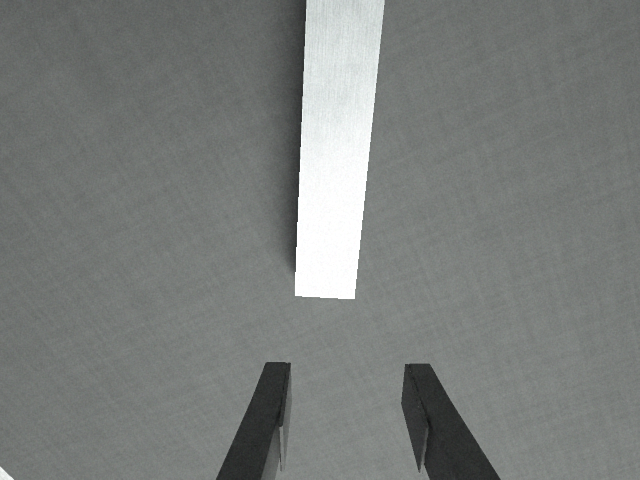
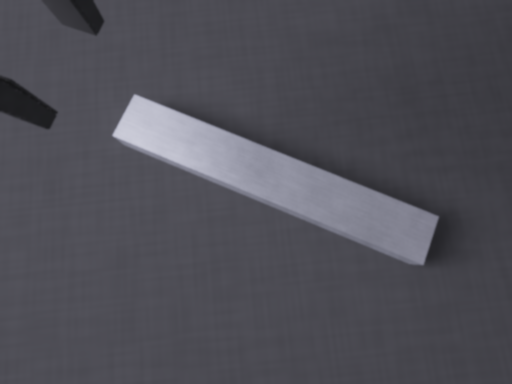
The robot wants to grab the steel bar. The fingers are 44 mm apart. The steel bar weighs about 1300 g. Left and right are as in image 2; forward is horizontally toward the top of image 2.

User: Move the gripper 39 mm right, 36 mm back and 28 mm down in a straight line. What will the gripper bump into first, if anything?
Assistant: Nothing
